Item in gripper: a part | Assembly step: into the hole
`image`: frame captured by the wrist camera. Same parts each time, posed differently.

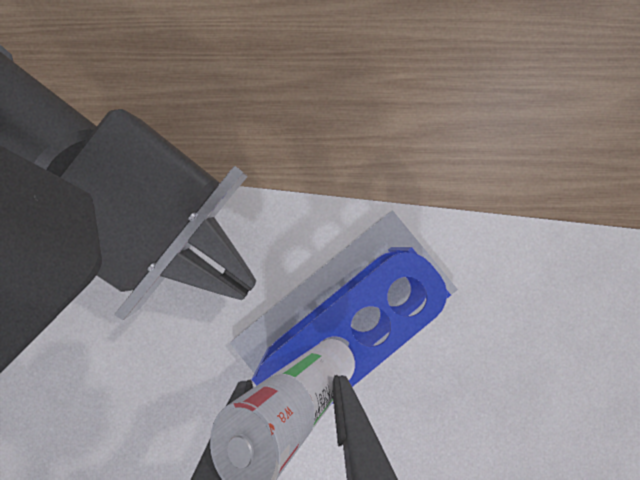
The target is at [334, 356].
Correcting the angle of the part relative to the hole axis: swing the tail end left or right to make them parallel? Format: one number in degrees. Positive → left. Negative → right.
-21
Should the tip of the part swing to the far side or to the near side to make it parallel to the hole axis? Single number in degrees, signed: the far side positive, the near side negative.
-8
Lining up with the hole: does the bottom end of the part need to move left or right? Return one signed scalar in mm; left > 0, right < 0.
-0.7

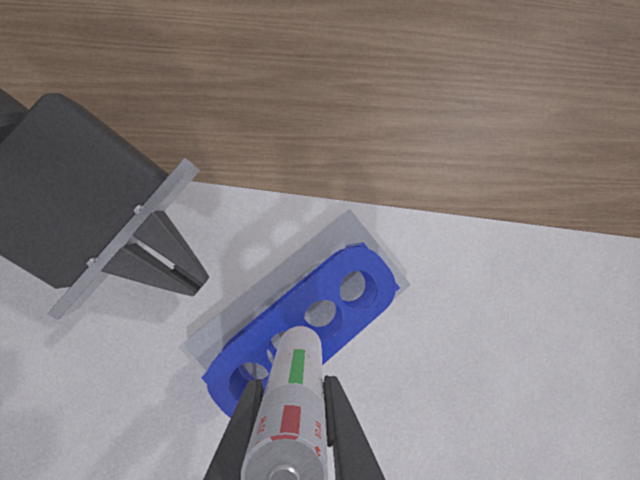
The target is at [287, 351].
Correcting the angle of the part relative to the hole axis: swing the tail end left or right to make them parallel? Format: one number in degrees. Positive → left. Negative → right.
-5
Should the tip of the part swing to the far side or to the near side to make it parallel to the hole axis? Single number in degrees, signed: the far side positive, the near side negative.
5
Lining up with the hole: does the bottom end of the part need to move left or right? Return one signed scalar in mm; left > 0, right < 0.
6.6

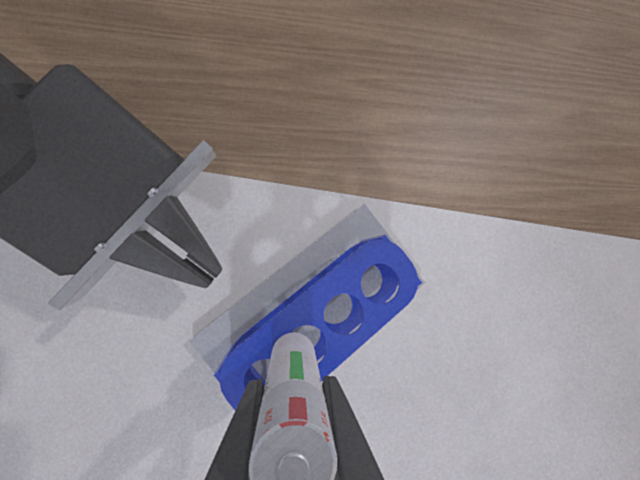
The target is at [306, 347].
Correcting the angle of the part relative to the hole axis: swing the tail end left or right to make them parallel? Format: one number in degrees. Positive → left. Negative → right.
-2
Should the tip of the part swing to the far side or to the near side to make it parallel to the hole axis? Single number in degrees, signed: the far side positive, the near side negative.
1
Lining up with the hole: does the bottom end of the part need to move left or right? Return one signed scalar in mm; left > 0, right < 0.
-6.9

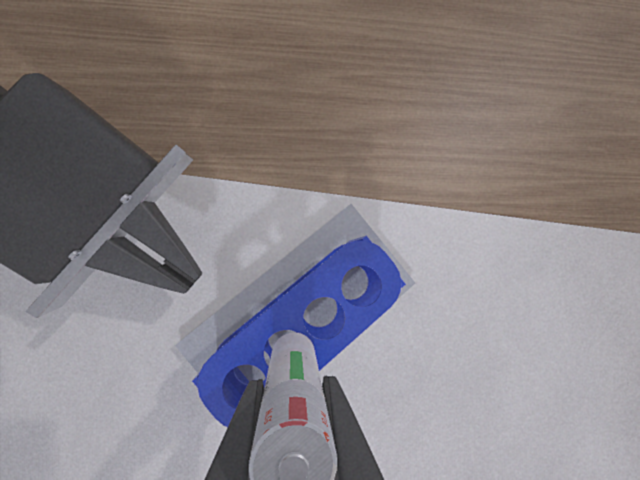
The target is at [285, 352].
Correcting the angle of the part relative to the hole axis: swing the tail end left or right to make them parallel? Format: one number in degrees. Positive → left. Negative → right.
0
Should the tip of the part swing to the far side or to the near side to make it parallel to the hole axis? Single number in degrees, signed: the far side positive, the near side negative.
2
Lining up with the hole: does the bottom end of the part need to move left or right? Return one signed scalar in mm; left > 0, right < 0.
4.0

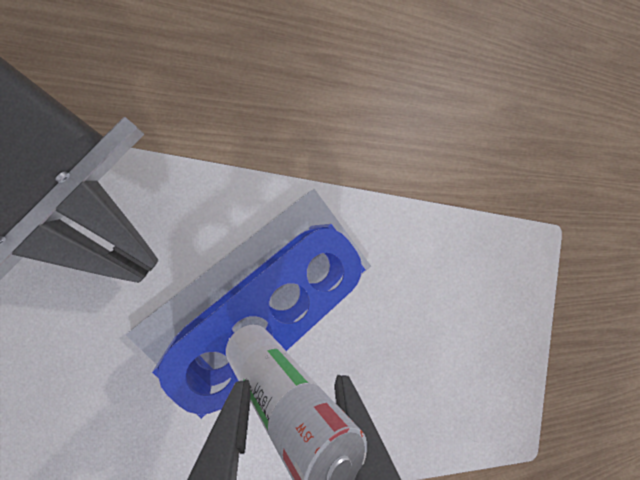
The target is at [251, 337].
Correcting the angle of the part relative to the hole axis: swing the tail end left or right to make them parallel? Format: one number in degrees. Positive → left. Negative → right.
17
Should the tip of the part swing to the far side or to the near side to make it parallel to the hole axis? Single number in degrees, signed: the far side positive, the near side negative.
8
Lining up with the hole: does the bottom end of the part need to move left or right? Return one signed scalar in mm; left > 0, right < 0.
-1.8

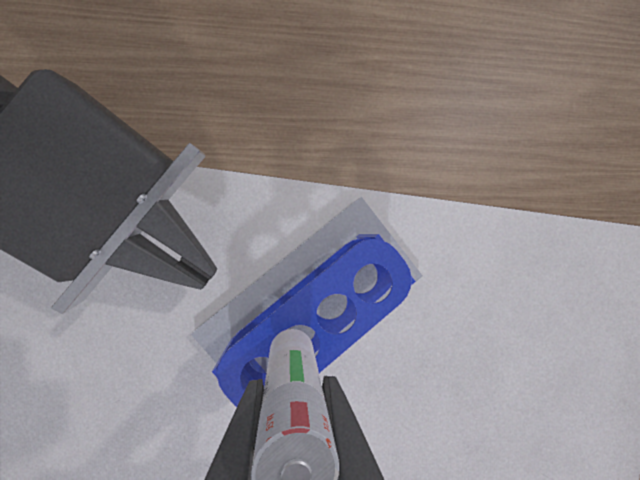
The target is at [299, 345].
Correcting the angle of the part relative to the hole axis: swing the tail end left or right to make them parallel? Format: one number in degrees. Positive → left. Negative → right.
1
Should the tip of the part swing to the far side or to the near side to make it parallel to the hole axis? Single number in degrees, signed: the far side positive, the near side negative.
0
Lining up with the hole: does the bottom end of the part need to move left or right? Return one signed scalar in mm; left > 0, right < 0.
-4.1

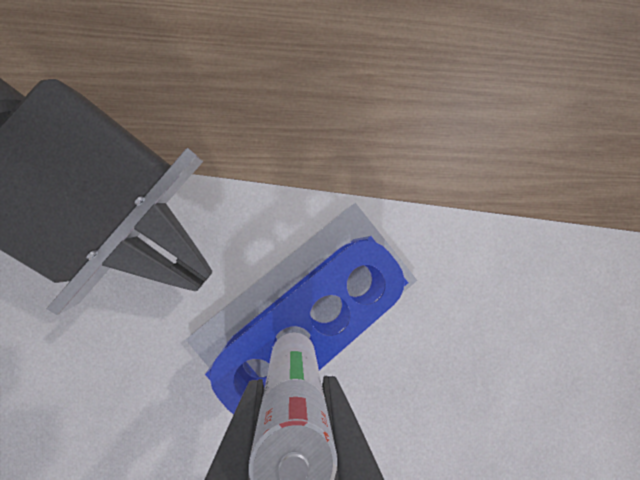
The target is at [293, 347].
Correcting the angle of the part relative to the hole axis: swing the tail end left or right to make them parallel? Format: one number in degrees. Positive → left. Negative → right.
0
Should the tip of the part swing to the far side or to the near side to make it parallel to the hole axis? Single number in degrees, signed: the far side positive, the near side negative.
0
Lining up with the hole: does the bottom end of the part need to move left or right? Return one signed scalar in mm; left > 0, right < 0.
0.0
